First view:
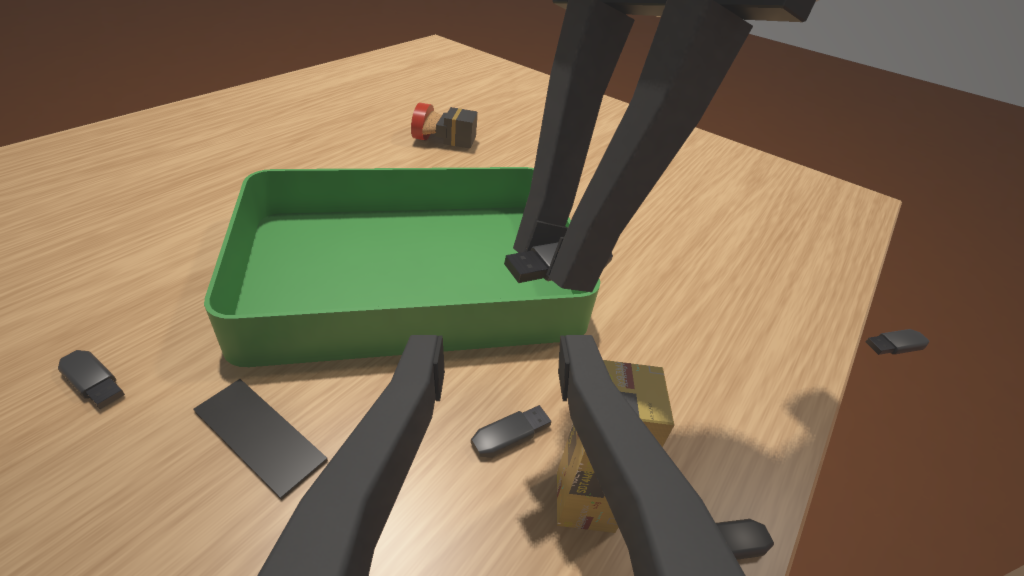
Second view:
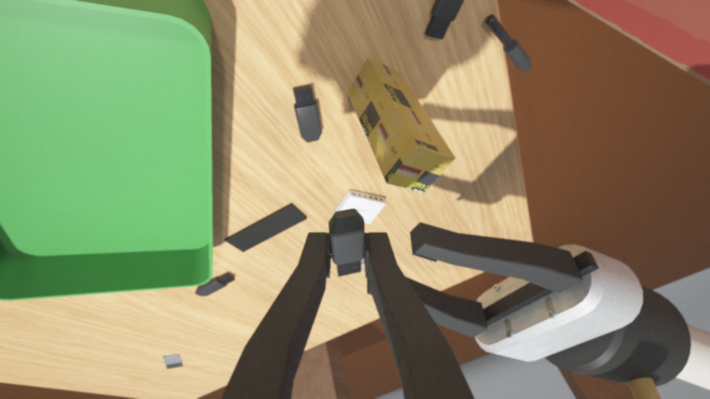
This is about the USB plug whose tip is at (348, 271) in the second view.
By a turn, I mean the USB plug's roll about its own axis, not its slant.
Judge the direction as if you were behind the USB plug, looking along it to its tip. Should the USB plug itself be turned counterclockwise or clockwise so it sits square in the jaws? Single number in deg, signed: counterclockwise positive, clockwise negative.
-13.5
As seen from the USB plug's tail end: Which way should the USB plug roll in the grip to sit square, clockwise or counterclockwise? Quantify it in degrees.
13.5° clockwise
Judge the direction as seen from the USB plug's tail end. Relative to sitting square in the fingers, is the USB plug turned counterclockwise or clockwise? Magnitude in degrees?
13.5° counterclockwise
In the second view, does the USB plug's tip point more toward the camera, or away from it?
away
